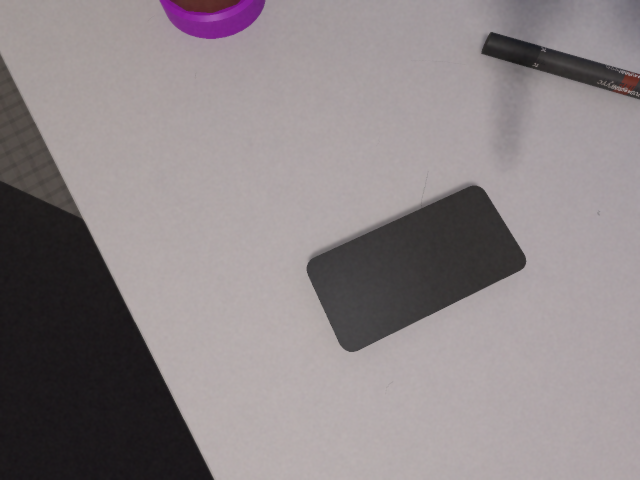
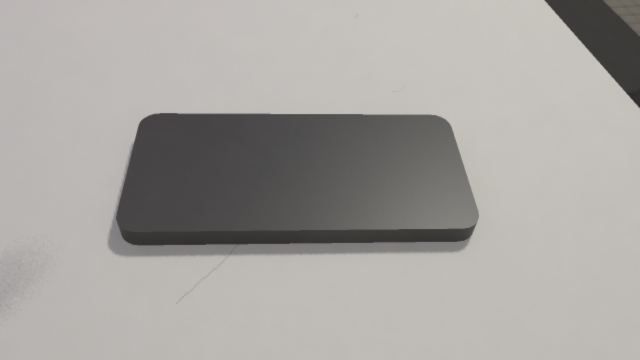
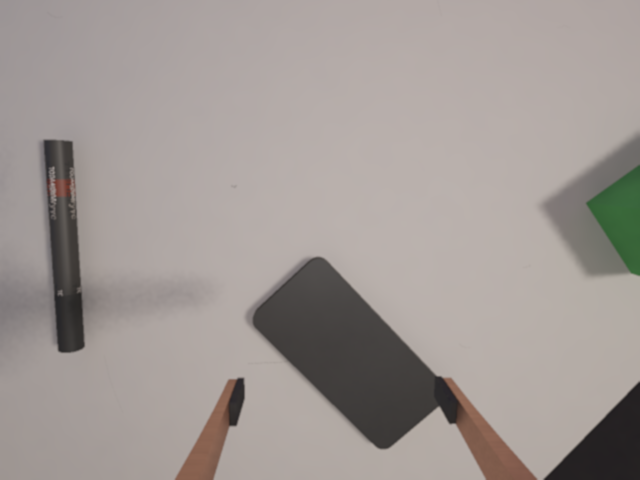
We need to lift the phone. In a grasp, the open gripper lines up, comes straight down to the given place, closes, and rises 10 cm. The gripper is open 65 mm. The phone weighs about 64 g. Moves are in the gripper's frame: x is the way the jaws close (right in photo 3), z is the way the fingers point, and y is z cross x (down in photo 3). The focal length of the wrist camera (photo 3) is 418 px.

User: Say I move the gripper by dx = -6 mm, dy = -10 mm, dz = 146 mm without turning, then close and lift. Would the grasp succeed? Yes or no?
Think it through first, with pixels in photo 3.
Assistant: Open fingertips: (268, 266) and (363, 266)
Their height above the table: 6 mm
Way in: clear.
The fingers overlap it by 3 mm from their tips.
They meet a corner or a slope.
That's too steep for friction to hold.
Answer: No

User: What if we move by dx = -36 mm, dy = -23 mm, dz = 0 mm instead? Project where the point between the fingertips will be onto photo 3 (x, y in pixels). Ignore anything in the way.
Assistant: (233, 322)

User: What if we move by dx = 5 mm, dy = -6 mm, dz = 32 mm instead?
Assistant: (347, 335)
